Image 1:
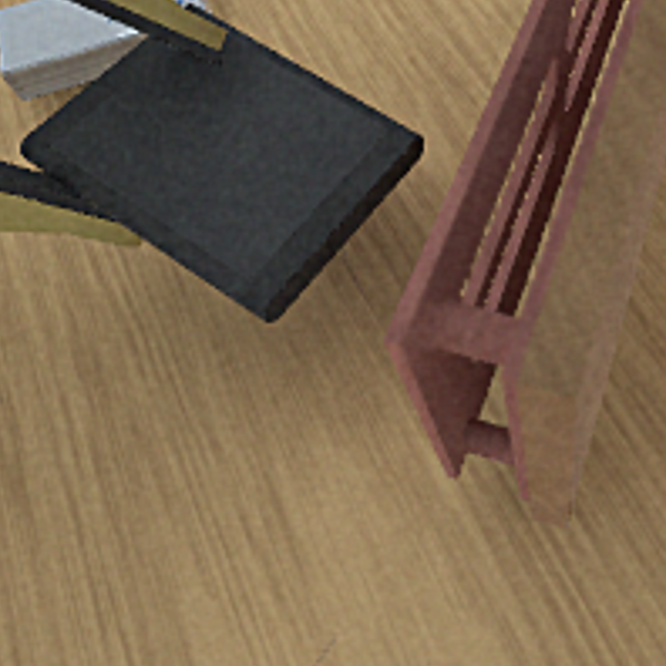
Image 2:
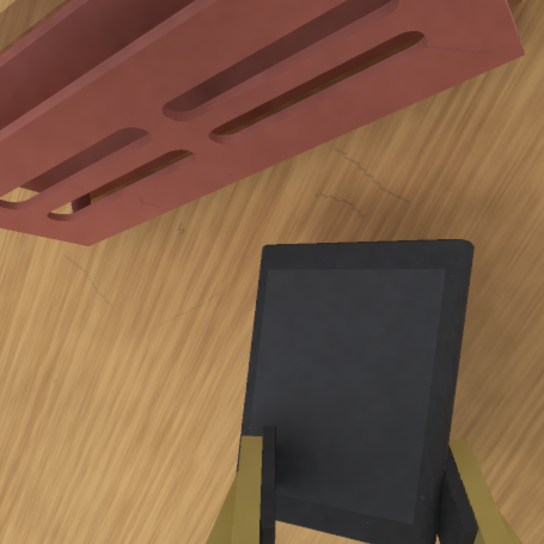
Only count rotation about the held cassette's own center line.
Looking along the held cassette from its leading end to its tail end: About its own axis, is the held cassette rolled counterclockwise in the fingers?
No
